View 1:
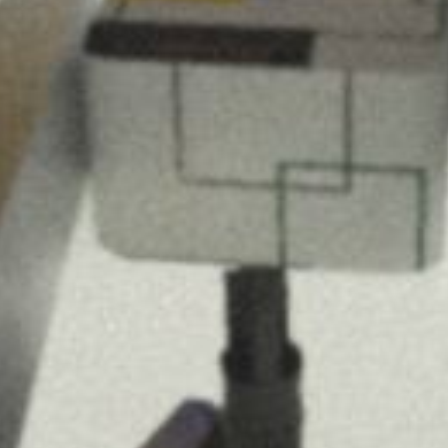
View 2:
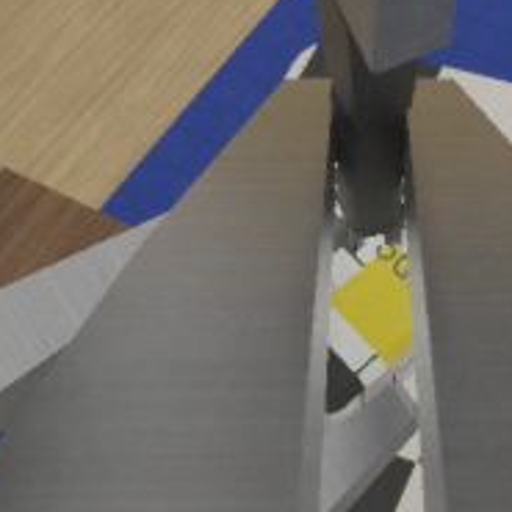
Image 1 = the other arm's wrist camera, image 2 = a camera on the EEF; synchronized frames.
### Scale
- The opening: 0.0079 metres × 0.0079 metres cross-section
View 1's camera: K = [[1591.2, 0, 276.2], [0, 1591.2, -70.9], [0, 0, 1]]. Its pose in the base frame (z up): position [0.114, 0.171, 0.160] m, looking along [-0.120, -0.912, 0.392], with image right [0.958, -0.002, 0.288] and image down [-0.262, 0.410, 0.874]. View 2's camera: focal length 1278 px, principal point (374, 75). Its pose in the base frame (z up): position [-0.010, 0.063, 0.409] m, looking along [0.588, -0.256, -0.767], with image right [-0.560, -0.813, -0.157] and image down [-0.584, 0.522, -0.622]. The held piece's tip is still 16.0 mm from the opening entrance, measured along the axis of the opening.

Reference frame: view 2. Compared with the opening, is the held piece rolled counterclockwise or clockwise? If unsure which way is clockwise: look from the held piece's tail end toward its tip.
Clockwise
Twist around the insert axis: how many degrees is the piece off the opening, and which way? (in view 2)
19°, clockwise
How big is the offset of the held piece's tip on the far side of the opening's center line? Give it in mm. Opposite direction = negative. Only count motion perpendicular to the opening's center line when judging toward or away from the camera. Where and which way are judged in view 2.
-3.7
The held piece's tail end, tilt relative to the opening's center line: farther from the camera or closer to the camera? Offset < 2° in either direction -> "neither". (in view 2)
neither
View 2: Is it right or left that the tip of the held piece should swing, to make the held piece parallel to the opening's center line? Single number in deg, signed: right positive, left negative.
0
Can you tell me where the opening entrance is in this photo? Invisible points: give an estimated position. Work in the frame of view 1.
(316, 171)
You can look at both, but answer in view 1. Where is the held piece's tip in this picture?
(259, 283)
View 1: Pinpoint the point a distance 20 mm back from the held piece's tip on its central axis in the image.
(263, 428)
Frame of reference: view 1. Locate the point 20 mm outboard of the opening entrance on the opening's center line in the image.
(318, 329)
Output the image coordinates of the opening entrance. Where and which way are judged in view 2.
(329, 242)
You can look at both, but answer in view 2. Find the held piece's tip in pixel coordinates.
(369, 228)
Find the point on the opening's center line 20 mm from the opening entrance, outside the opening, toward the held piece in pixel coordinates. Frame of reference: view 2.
(325, 195)
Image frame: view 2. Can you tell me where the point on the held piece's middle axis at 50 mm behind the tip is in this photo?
(368, 68)
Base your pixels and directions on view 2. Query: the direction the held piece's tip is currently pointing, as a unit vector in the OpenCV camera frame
[0.00, 0.44, 0.90]
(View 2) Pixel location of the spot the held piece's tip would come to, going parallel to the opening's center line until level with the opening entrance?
(369, 263)
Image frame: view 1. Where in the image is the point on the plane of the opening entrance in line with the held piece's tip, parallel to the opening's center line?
(256, 157)
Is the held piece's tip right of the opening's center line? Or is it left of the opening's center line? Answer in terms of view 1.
Left
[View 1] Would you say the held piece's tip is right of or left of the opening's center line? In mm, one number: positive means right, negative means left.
-6.2
